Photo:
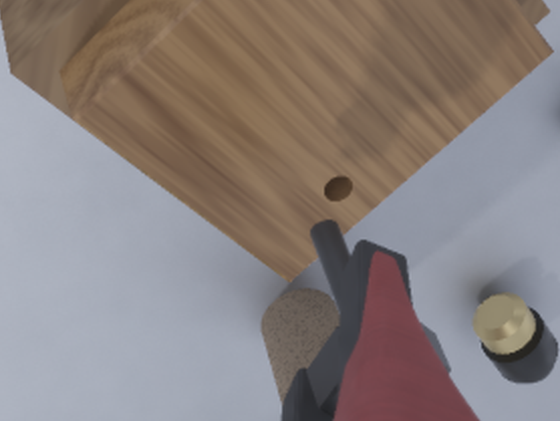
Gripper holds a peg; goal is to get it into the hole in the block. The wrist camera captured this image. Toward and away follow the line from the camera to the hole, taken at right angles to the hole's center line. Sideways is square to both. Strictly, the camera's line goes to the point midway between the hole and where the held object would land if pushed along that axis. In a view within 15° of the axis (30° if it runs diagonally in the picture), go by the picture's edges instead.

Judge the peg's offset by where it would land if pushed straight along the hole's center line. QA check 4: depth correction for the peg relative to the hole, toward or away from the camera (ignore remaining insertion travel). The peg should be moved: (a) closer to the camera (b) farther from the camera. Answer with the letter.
b

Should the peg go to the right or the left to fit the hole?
It should go to the right.

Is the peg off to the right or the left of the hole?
It's off to the left.

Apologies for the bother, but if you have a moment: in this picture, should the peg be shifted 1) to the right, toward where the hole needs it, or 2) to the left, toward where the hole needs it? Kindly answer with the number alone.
1

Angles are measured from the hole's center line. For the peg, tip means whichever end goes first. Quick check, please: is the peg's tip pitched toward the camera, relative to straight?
Yes

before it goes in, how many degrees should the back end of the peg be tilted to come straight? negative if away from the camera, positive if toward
+10°

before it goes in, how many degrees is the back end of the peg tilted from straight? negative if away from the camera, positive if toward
-10°

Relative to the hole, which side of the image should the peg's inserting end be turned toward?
Left

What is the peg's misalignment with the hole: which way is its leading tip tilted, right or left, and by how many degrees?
Right, 6 degrees

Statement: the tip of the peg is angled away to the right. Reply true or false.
true
